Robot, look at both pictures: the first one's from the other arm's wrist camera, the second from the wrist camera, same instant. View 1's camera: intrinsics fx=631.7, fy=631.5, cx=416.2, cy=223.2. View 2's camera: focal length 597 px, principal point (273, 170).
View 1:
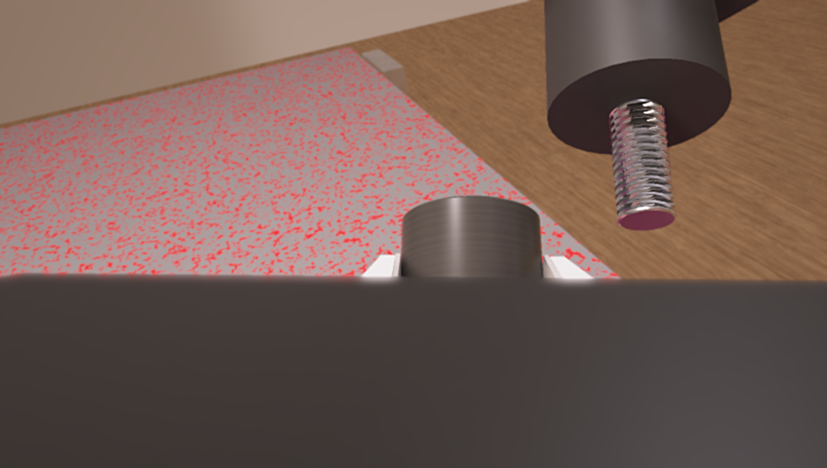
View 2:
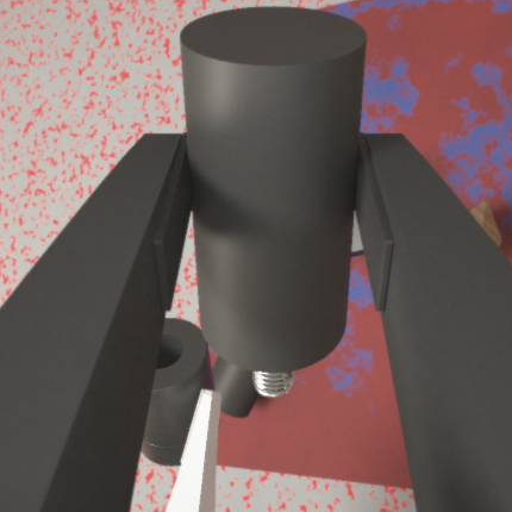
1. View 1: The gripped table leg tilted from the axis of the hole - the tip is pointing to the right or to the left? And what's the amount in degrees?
Left, 1 degree

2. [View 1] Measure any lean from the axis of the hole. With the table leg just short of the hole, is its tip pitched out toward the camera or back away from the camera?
Out toward the camera

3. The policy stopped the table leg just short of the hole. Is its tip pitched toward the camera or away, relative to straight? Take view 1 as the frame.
Its tip is pitched toward the camera.
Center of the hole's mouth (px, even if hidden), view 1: (470, 220)
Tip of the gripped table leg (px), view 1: (646, 220)
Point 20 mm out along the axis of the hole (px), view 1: (468, 119)
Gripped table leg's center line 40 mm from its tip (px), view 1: (627, 35)
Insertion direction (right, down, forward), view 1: [-0.01, 0.94, -0.34]
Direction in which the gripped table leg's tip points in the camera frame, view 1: [-0.05, 0.92, -0.38]
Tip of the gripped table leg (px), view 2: (273, 381)
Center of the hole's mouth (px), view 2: (161, 351)
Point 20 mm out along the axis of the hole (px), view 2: (149, 295)
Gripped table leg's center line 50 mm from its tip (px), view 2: (273, 211)
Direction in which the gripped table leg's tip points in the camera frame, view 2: [0.00, 0.86, 0.51]
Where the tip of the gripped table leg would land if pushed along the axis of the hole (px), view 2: (273, 382)
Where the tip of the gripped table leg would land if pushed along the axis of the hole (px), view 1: (647, 223)

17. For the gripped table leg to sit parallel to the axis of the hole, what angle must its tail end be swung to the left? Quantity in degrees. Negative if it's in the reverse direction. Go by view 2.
3

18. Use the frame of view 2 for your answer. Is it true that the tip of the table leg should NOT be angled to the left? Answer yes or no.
yes

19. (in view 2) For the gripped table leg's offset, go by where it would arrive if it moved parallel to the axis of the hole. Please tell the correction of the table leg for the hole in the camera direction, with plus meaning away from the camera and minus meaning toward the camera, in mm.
+16 mm

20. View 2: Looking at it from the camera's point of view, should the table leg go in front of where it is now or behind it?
behind
